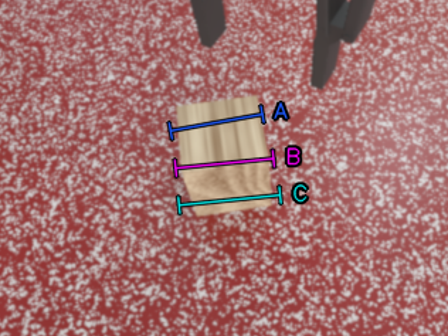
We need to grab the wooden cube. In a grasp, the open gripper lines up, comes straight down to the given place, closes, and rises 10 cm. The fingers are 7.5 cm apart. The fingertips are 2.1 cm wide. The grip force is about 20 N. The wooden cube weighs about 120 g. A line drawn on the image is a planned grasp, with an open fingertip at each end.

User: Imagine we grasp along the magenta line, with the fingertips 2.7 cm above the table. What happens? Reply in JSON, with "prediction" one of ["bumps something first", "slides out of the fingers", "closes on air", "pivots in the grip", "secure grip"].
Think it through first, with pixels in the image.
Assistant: Open fingertips: (175, 168) and (273, 158)
Way in: clear.
The fingers overlap it by 3.2 cm from their tips.
Width at the pads: 5.9 cm
Once gripped, the pads press on it head-on.
Weight: about 120 g
Center of mass: (226, 158), 0.3 cm horizontally from the middle of where it's gripped
The pads can hold that.
Answer: {"prediction": "secure grip"}
